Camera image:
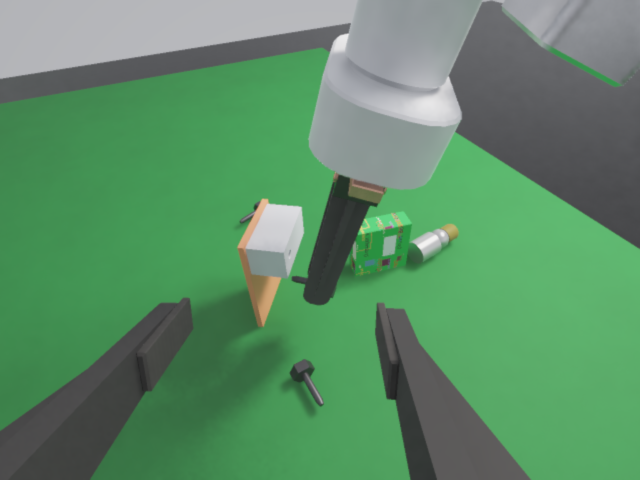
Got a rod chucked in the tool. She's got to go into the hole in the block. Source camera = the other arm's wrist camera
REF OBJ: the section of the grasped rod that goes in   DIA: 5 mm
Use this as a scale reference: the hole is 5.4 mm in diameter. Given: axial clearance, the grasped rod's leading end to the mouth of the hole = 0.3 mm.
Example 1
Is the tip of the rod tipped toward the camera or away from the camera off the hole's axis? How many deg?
Can't tell exactly from this view: somewhere between 15.0 degrees toward and 18.0 degrees away. A closer look or another angle would help.
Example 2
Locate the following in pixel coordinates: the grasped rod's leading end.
(292, 278)
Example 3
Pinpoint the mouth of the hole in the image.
(289, 254)
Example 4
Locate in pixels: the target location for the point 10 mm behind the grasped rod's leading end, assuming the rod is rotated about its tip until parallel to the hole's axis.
(305, 280)
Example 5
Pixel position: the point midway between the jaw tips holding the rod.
(316, 290)
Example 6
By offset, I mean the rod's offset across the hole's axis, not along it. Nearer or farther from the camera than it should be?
farther
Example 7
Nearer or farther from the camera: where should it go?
nearer
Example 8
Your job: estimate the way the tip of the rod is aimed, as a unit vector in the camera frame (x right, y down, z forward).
[-0.96, -0.17, 0.24]
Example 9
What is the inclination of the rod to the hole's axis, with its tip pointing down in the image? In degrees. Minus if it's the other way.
-4.2
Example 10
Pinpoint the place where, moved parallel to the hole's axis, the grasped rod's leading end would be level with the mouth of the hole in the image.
(291, 278)
